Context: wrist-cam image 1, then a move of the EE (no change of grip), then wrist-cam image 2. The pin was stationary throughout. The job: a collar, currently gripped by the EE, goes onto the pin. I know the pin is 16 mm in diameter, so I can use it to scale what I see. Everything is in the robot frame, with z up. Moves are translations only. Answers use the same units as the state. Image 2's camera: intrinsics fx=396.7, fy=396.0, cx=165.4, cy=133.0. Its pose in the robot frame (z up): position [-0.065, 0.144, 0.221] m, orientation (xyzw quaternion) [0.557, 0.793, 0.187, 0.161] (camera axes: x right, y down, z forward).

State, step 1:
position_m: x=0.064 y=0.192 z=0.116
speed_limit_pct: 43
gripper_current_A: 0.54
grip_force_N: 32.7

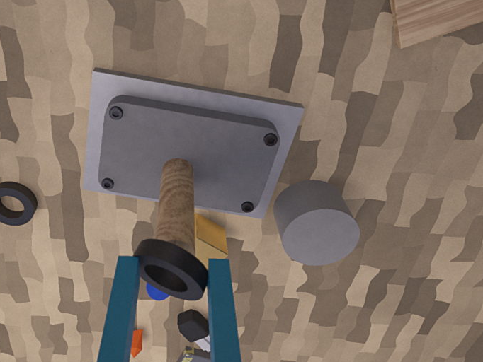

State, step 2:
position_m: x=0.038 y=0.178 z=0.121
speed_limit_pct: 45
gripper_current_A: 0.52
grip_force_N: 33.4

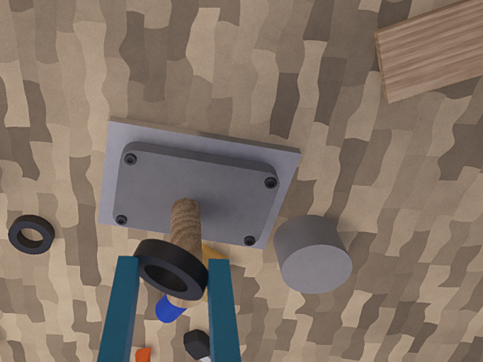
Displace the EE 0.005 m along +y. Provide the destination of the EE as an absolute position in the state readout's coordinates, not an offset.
x=0.038 y=0.183 z=0.121
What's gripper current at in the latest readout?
0.52 A
